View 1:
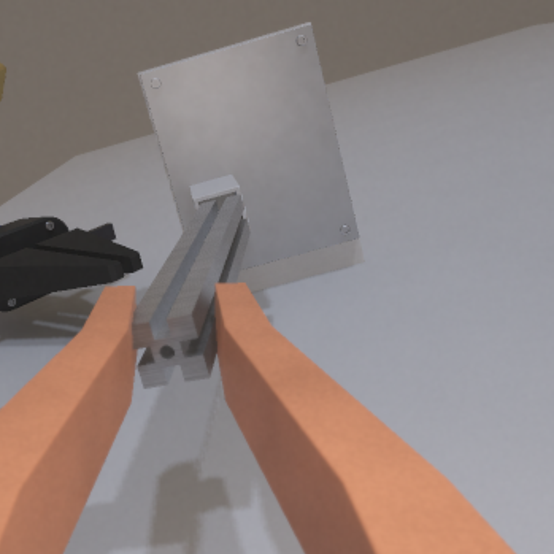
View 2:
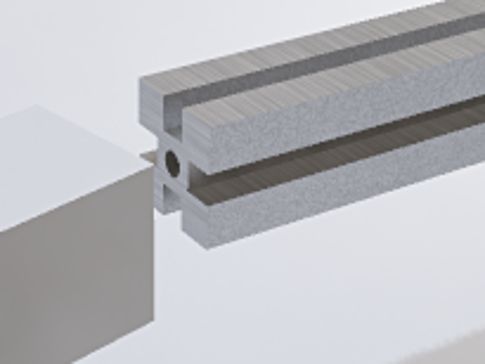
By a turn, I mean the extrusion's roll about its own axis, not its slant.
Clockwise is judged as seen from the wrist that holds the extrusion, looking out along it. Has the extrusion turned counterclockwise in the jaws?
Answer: yes

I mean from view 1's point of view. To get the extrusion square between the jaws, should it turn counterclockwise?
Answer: no

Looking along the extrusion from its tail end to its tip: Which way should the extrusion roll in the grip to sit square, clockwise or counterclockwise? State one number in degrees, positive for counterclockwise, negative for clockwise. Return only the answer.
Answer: -14

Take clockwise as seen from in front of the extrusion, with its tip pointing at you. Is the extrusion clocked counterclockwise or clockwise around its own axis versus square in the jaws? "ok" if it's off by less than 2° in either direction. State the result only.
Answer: clockwise

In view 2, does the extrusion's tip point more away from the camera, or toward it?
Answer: toward
